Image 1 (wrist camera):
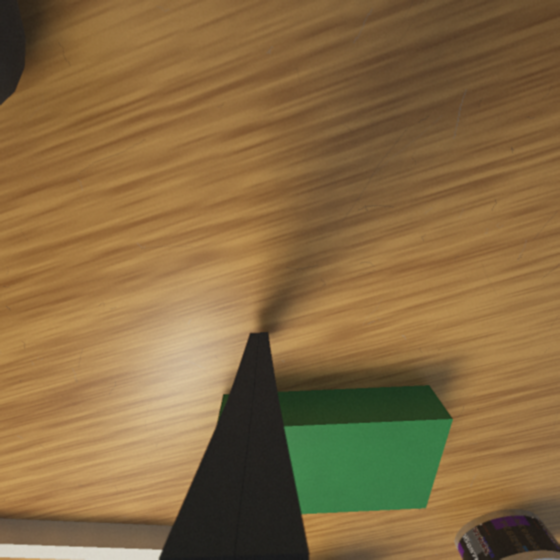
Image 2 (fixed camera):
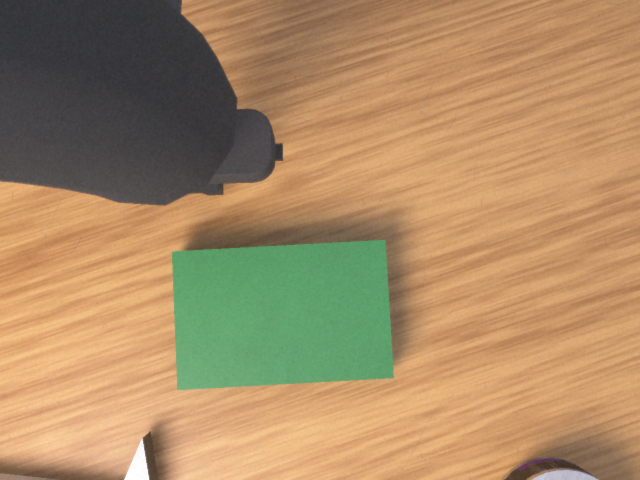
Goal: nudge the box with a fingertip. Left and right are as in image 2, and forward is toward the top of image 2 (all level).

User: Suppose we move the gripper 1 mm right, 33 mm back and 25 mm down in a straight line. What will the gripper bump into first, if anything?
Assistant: The table
